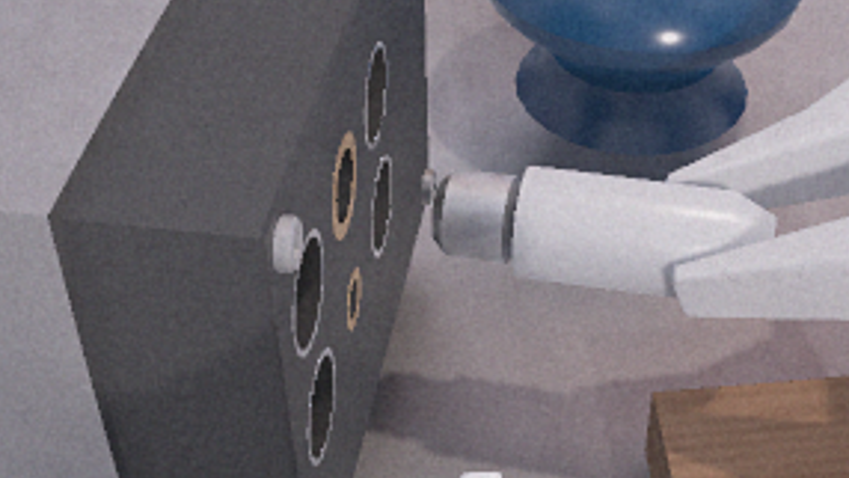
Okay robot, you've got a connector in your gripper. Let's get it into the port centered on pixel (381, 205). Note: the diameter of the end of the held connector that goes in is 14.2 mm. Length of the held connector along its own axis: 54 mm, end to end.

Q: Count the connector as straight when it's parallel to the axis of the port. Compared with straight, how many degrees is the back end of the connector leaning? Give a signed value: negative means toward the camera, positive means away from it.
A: -5°
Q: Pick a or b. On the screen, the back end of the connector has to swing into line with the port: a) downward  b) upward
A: b
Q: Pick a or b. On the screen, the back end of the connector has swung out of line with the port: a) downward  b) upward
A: a
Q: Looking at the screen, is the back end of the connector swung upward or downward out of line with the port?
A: downward
